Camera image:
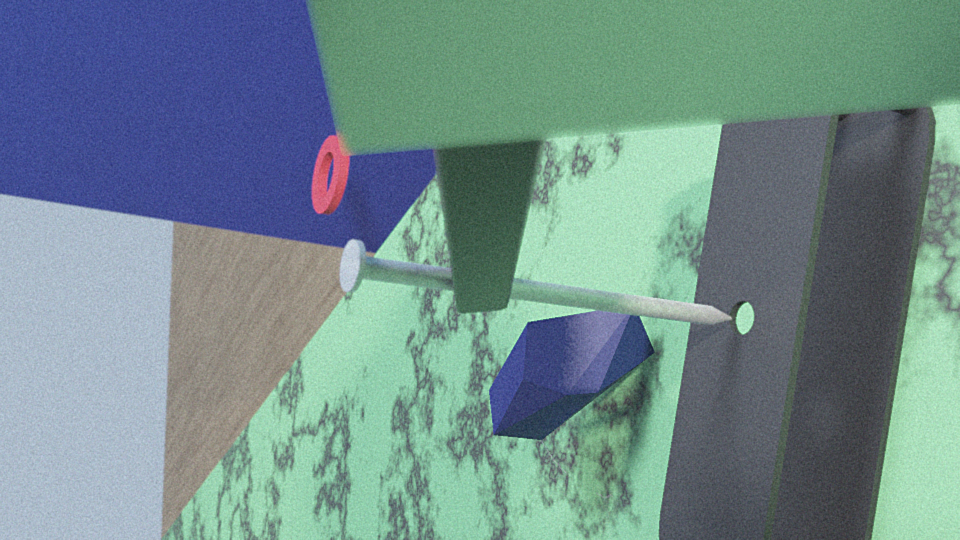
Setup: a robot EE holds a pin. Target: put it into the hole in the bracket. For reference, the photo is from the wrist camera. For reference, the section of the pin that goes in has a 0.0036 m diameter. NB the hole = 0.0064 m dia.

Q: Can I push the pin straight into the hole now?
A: Yes. It's lined up and straight, so guide it straight in.
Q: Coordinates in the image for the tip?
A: [730, 318]
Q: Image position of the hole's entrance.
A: [741, 317]
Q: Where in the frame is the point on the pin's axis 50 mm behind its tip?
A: [502, 286]
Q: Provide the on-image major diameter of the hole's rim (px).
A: 34 px
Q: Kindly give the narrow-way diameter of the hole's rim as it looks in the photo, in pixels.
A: 24 px
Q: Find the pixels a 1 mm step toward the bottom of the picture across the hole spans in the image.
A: 5.3
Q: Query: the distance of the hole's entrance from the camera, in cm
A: 18.1 cm
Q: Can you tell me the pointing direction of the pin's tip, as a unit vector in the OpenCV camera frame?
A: [0.87, 0.13, 0.48]
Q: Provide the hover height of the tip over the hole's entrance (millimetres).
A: 2.0 mm
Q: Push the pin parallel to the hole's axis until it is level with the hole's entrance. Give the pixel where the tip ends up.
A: [738, 319]
